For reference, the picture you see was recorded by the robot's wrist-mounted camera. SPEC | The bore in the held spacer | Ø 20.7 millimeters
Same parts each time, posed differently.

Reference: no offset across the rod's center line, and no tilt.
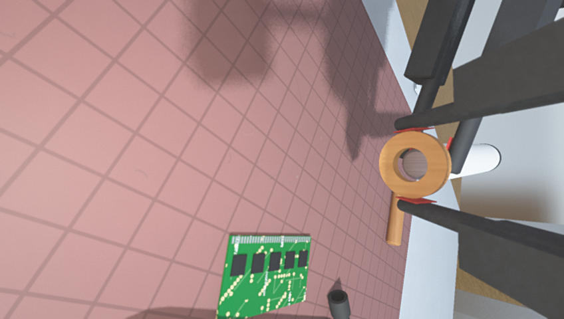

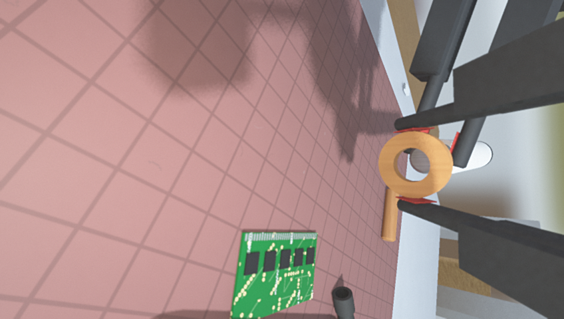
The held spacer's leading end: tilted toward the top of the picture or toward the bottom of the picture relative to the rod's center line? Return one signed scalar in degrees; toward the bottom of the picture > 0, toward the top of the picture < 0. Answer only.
-2.0
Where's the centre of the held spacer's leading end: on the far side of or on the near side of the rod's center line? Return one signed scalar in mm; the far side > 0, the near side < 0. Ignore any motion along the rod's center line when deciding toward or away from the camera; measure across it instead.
3.1
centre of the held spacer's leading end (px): (414, 164)
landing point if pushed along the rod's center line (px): (419, 163)
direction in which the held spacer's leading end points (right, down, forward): [0.73, -0.06, 0.68]
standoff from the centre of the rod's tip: 7.5 mm

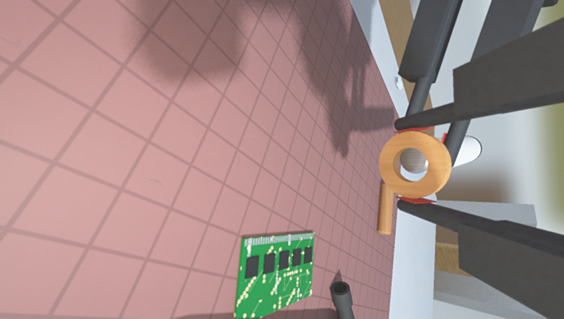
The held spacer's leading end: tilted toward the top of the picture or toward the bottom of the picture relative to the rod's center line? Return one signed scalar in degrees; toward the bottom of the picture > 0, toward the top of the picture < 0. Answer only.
3.6
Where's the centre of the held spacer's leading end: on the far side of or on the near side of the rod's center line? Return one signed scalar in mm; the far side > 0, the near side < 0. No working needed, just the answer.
-3.6
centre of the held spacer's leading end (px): (414, 164)
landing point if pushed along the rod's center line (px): (420, 162)
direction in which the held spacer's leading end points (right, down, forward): [0.81, -0.04, 0.59]
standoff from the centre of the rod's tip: 10.3 mm

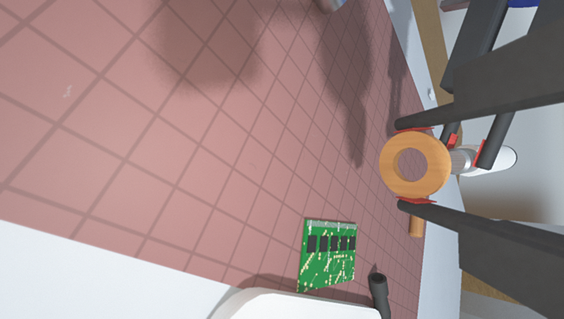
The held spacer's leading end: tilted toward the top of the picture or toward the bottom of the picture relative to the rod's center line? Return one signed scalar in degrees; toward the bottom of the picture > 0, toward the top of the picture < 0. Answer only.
-0.4
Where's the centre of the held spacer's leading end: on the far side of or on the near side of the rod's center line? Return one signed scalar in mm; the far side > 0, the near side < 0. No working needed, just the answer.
2.9
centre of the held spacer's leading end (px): (414, 164)
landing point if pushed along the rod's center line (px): (448, 161)
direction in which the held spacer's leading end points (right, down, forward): [0.81, -0.04, 0.59]
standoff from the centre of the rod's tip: 53.6 mm
